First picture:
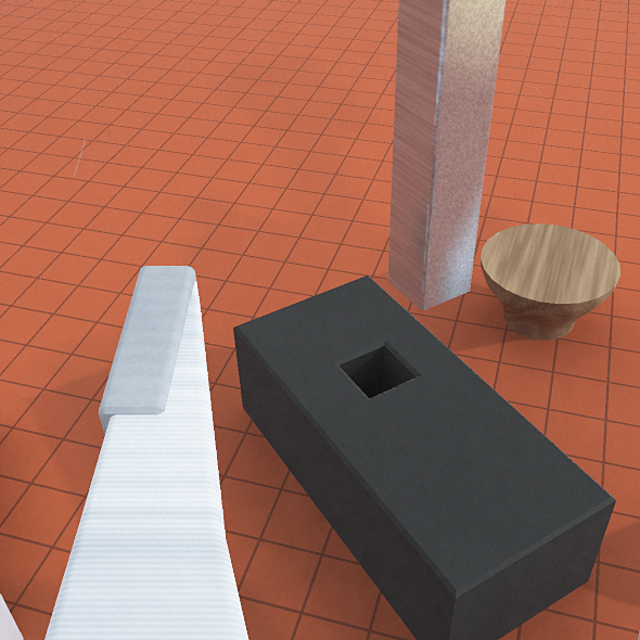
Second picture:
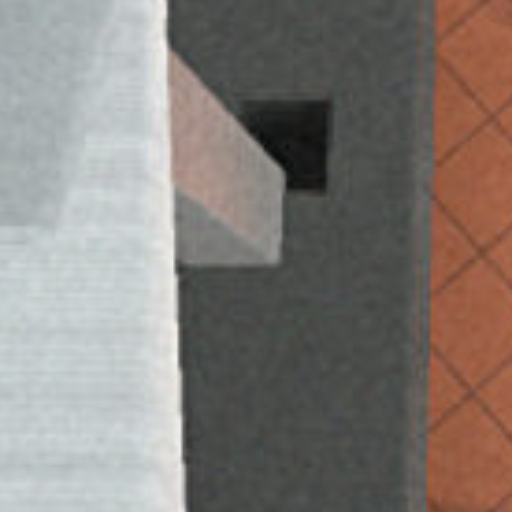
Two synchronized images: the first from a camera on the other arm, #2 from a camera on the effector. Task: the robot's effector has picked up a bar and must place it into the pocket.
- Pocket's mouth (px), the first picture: [377, 368]
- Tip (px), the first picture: [428, 284]
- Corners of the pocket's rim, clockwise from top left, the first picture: [338, 362], [384, 343], [416, 374], [369, 396]
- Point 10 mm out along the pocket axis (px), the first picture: [378, 329]
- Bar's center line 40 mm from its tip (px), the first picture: [448, 40]
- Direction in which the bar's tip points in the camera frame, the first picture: [0.01, 0.76, 0.65]
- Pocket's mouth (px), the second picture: [280, 144]
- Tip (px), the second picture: [232, 216]
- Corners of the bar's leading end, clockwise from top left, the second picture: [185, 167], [283, 167], [280, 265], [180, 265]
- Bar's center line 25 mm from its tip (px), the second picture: [178, 172]
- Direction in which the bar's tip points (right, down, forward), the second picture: [0.00, 0.23, 0.97]
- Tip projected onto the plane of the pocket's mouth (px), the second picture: [279, 254]
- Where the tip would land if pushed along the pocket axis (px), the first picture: [418, 408]
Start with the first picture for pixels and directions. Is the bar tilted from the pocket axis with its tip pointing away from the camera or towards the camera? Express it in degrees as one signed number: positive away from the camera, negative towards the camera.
0
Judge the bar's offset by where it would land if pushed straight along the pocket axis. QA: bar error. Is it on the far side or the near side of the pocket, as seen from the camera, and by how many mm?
Near side, 10.1 mm
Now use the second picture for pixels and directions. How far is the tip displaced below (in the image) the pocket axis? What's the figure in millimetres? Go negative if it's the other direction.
13.1
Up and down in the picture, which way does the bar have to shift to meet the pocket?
Up
